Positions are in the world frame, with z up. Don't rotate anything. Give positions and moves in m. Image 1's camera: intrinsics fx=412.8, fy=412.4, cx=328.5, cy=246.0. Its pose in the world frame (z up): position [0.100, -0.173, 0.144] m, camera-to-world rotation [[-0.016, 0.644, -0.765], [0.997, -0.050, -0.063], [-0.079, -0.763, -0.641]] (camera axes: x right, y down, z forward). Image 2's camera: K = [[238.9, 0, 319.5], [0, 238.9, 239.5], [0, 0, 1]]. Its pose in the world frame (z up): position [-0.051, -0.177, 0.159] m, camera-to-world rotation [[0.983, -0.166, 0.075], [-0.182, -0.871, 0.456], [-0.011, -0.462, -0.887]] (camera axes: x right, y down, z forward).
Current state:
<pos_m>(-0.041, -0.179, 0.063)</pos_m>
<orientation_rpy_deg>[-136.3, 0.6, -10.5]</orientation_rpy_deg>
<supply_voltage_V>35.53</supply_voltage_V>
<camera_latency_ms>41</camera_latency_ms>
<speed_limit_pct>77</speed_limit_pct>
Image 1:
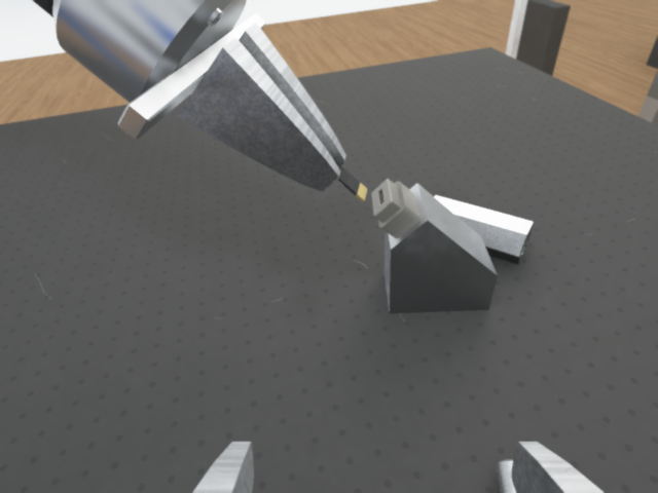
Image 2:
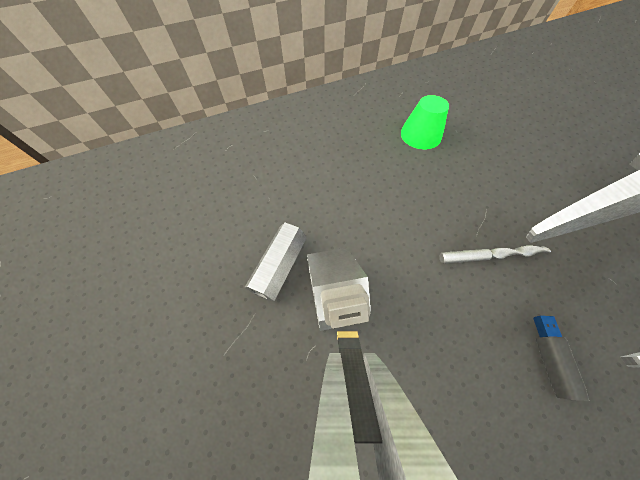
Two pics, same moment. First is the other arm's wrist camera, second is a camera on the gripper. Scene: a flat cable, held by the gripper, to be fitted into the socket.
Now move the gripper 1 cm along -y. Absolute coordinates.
(-0.041, -0.189, 0.063)
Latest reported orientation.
[-136.3, 0.6, -10.5]
